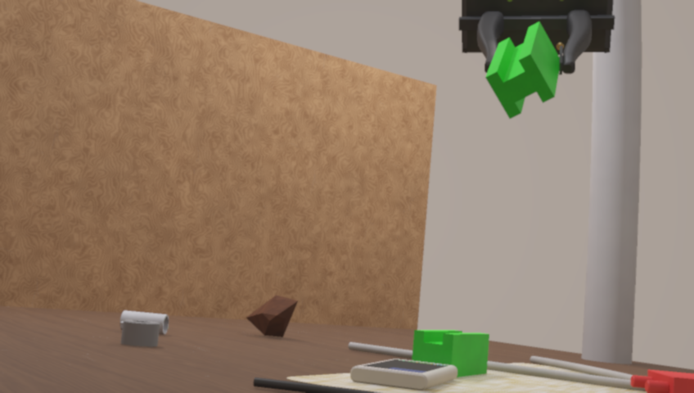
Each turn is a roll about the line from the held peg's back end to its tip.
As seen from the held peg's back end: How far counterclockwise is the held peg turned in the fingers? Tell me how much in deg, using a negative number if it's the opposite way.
-30
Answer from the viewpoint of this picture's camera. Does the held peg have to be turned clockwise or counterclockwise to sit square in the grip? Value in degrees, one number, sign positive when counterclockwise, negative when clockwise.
-30
